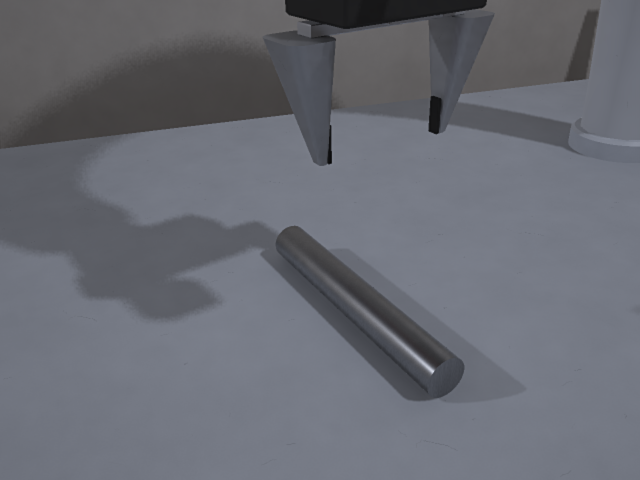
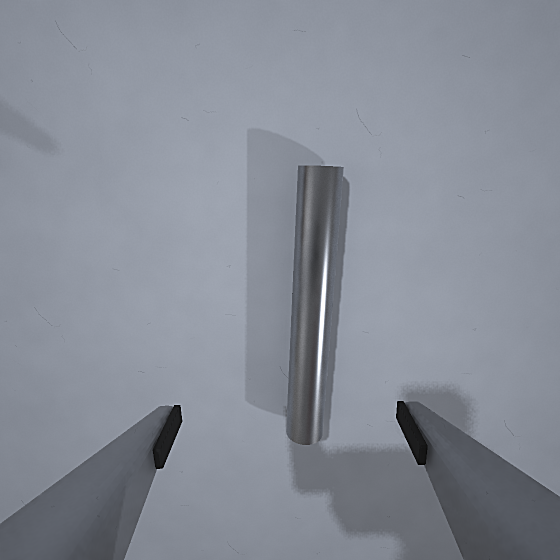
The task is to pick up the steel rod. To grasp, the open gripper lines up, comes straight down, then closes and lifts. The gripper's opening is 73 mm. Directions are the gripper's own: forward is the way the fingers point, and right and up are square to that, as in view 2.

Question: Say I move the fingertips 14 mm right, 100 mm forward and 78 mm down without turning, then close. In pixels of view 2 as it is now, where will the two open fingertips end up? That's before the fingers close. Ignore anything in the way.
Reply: (254, 415) and (362, 413)

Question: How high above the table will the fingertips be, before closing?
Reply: 9 mm

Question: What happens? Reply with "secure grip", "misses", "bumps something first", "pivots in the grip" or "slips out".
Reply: pivots in the grip

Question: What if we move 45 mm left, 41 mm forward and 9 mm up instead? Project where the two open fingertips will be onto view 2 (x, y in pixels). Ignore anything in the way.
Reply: (106, 337) and (268, 333)

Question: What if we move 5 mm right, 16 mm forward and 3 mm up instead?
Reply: (205, 377) and (396, 374)

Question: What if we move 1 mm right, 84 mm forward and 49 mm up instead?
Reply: (217, 232) and (354, 229)

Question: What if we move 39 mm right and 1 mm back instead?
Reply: (294, 413) and (513, 409)

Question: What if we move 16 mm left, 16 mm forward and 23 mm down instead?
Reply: (158, 436) and (339, 433)

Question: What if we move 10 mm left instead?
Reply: (151, 413) and (365, 409)

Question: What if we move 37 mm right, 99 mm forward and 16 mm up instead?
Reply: (286, 282) and (408, 279)

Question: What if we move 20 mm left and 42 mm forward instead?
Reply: (163, 354) and (322, 351)
